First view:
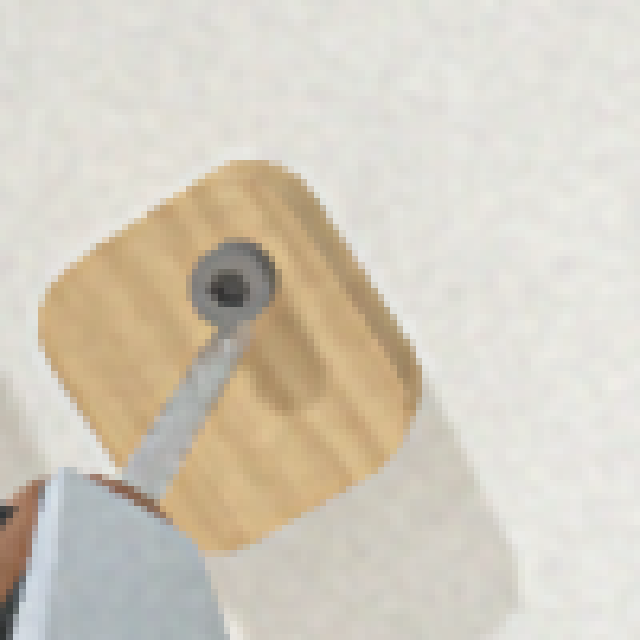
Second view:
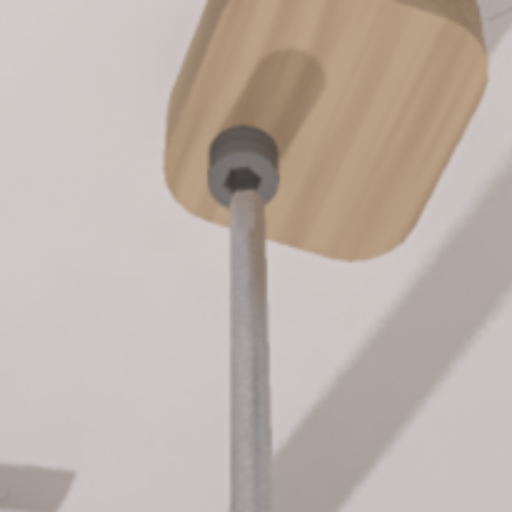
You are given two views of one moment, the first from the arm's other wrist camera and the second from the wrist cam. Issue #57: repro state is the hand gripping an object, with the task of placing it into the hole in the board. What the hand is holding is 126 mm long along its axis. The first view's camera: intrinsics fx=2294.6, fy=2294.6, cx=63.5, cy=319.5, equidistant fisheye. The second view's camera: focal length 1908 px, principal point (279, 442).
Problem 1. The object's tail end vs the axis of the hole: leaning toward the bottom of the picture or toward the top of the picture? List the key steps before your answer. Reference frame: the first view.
Tip at (234, 333)
50 mm back along its center line: (149, 472)
If it were straight, that would be at (133, 452)
The difference has a component of 19.5 px toward the bottom of the picture
At about 9.63 px/mm, that's 19.5 / 9.63 = 2.0 mm
Its tail end leans asin(2.0 / 50) = 2° that way, so its tip points toward the top of the picture
Answer: Down
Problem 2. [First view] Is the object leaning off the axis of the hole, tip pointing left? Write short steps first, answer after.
Tip at (234, 333)
50 mm back along its center line: (149, 472)
If it were straight, that would be at (133, 452)
The difference has a component of 15.7 px right
At about 9.84 px/mm, that's 15.7 / 9.84 = 1.6 mm
Its tail end leans asin(1.6 / 50) = 2° that way, so its tip points left
Answer: Yes
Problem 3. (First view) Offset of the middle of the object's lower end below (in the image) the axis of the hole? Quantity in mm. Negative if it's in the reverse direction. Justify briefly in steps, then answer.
Tip at (234, 333), hole at (228, 289)
Gap along the axis ≈ 10.7 mm
Pushed straight in, it lands at (251, 313)
Its miss has a component of 22.2 px toward the bottom of the picture
Scale that way ≈ 7.86 px/mm
Offset = 22.2 / 7.86 = 2.8 mm
Answer: 2.8
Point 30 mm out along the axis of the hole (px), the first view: (173, 348)
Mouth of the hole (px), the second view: (243, 182)
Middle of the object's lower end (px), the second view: (247, 202)
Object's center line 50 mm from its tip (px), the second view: (250, 435)
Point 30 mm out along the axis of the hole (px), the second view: (241, 314)
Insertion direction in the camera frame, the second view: [-0.01, -0.67, 0.74]
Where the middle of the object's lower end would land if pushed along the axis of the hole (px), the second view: (247, 158)
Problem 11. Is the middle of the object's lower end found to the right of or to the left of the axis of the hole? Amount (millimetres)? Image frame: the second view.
Right, 0.5 mm
